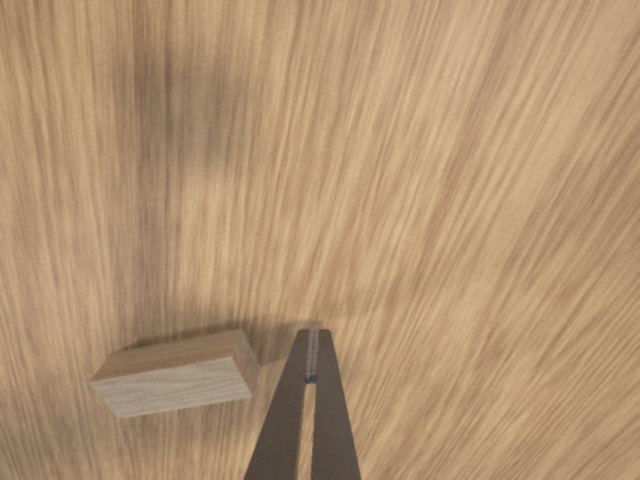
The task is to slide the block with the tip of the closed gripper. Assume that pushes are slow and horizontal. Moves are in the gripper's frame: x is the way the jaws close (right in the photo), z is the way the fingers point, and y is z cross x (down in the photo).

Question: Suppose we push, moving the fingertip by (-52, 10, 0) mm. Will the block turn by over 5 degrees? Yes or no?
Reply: Yes
